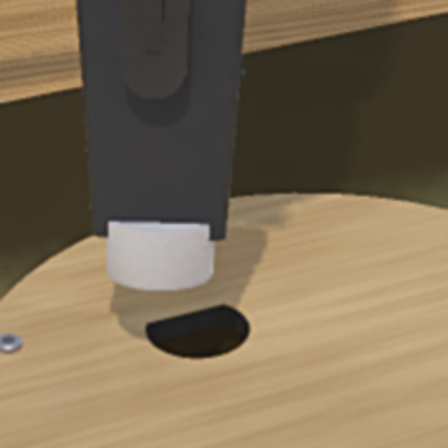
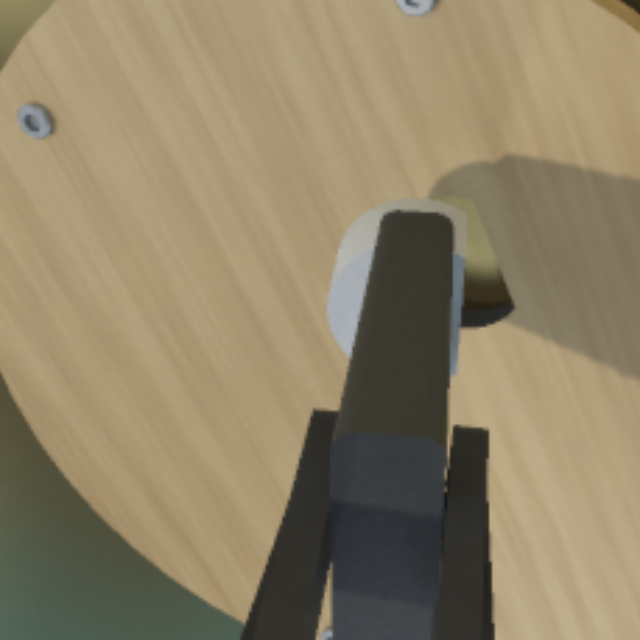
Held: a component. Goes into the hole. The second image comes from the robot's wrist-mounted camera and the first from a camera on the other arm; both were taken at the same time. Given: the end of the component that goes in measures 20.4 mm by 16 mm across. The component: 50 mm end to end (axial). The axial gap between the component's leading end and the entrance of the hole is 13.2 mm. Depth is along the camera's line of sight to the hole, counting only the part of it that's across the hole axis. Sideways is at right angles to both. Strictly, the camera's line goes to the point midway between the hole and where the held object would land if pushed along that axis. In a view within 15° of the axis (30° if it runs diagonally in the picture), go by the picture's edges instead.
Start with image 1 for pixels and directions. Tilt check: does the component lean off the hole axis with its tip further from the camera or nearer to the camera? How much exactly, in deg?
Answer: Nearer, 14 degrees
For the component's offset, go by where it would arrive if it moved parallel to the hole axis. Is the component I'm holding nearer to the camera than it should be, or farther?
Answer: It's nearer than it should be.
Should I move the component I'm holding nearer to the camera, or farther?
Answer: I should move it farther.
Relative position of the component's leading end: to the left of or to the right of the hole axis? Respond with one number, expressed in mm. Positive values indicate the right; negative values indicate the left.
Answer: -7.1
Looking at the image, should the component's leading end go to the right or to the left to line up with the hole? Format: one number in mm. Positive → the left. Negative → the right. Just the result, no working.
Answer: -7.1
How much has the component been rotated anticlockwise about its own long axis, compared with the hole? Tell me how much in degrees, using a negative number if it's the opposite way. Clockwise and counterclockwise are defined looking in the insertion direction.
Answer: -26
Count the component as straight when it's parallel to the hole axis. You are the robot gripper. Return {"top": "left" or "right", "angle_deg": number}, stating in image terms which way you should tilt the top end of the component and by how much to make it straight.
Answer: {"top": "left", "angle_deg": 2}
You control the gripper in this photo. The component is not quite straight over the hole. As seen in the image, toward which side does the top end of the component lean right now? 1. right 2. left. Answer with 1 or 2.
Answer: 1
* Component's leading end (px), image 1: [160, 274]
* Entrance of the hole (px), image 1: [197, 328]
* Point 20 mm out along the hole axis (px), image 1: [196, 239]
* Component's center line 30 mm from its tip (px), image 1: [161, 113]
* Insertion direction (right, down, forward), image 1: [0.02, 0.75, 0.66]
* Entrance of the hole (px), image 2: [455, 264]
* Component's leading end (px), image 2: [417, 265]
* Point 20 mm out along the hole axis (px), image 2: [410, 342]
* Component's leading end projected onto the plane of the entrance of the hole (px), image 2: [447, 217]
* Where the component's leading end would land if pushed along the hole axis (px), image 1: [161, 332]
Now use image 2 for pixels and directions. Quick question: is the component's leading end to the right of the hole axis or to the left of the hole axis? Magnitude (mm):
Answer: Left, 4.2 mm
